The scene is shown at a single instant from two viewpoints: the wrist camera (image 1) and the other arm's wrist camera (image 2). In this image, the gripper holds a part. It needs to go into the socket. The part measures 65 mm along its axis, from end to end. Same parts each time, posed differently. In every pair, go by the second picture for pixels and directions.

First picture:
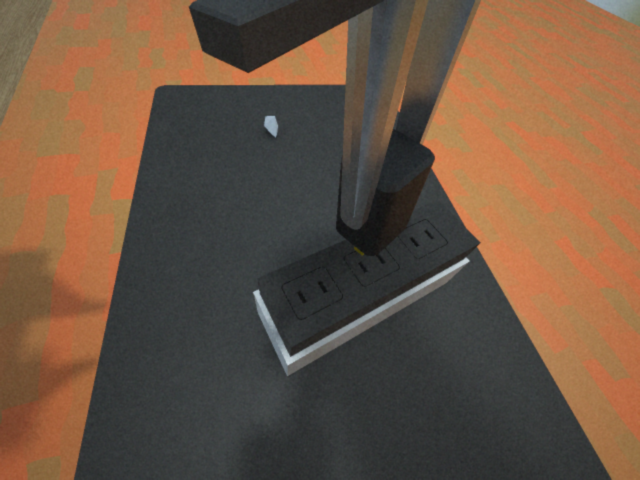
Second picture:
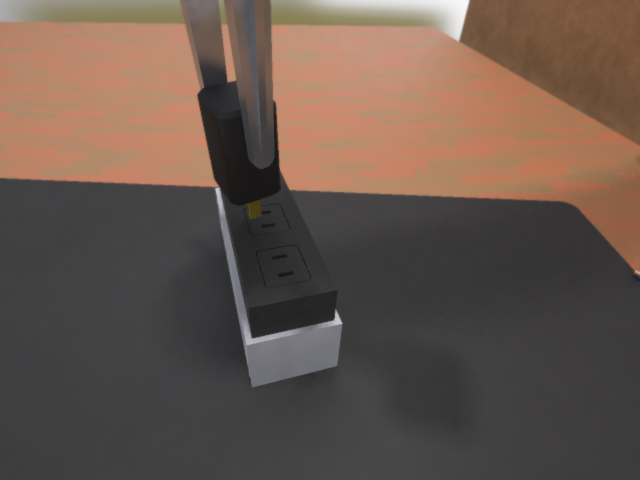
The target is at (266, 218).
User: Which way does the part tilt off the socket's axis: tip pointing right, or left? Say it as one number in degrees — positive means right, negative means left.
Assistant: 2

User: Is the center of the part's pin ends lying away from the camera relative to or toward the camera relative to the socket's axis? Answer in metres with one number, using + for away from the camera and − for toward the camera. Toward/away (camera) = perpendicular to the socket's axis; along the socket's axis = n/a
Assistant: -0.001
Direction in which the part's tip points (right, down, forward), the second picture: [-0.01, 0.72, 0.70]

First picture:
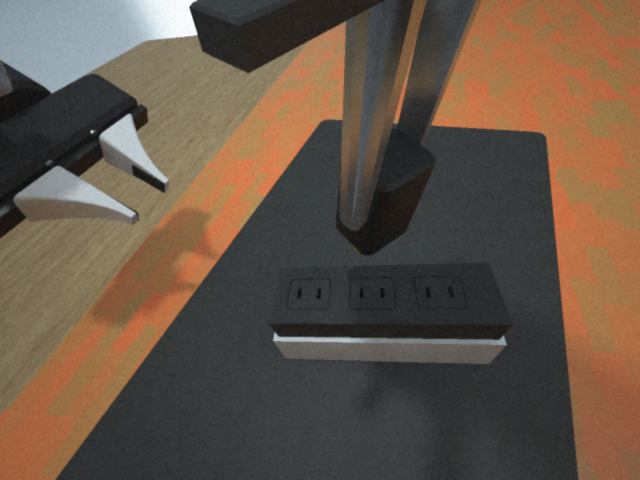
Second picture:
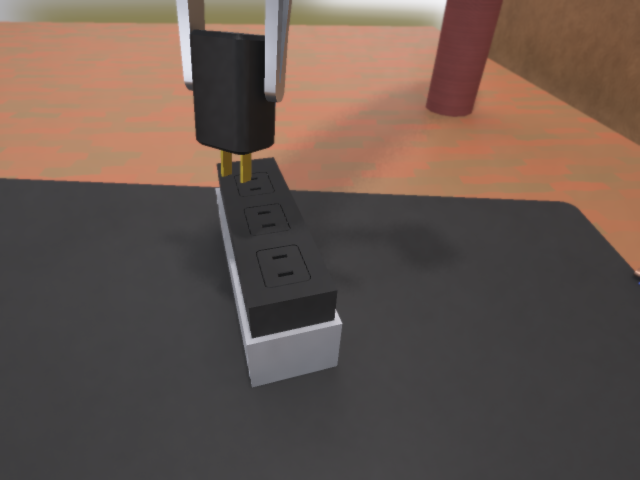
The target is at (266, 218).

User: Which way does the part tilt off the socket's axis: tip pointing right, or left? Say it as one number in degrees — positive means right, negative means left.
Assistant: -5

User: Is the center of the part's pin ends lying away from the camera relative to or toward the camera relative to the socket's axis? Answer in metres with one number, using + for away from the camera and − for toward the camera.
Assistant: -0.004
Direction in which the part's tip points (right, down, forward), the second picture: [-0.08, 0.88, 0.47]

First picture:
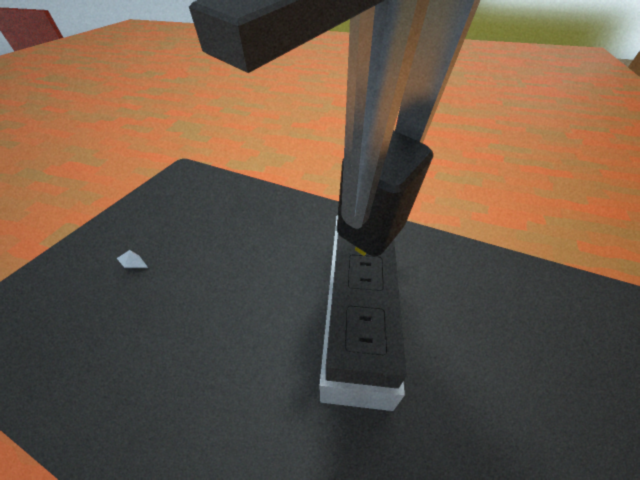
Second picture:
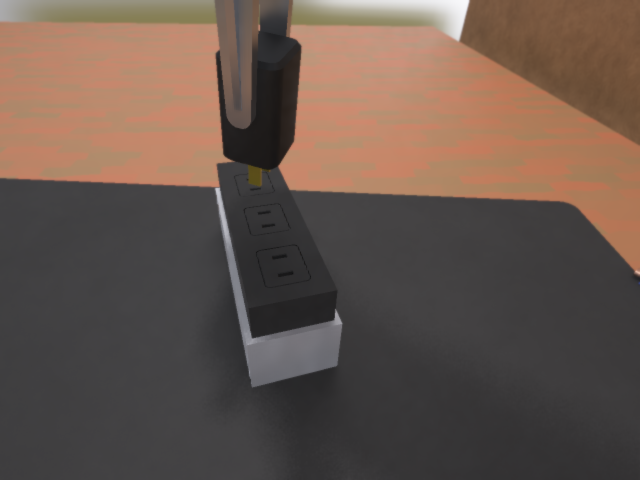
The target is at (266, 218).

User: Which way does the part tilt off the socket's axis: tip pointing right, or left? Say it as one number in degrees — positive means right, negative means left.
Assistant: -3

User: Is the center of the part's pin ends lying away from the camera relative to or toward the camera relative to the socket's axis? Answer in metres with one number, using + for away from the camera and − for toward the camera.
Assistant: -0.002
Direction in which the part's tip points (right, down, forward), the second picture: [-0.10, 0.68, 0.72]
